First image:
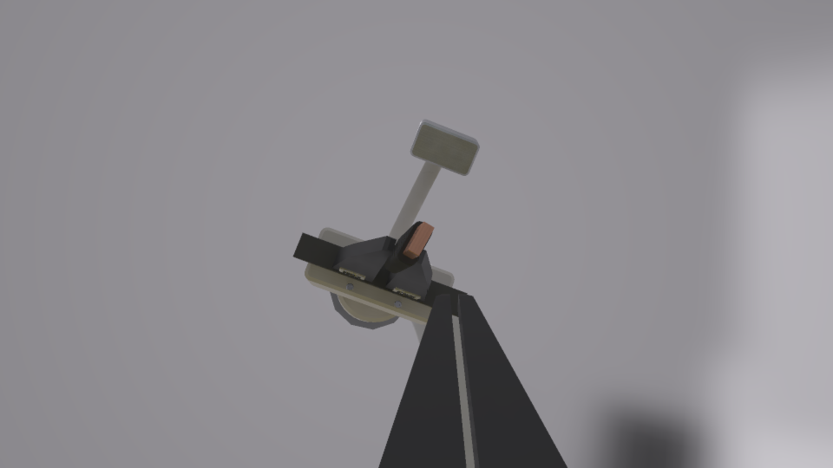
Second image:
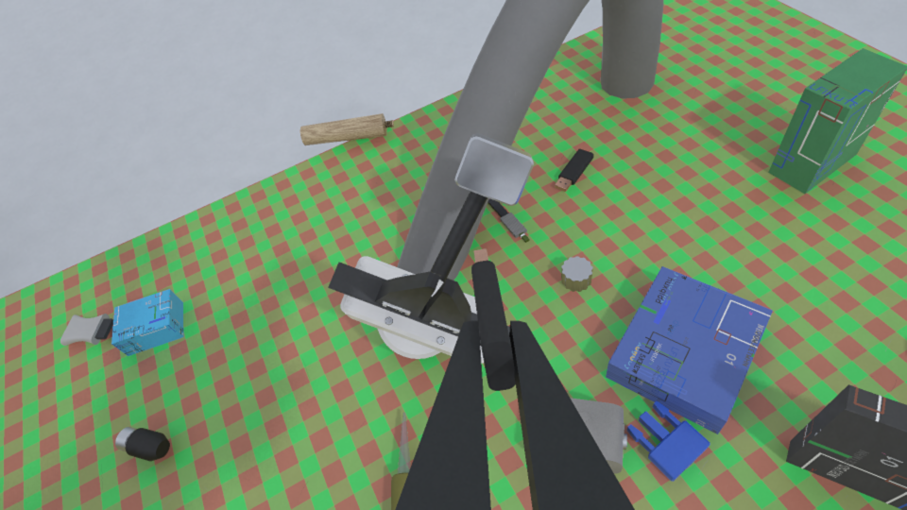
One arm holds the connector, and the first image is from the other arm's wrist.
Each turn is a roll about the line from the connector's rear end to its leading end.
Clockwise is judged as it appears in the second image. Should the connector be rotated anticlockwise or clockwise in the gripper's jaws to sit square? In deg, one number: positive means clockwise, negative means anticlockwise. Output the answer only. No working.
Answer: +10
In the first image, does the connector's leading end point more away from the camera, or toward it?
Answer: toward
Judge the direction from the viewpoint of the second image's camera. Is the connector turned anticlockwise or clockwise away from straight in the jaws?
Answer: anticlockwise
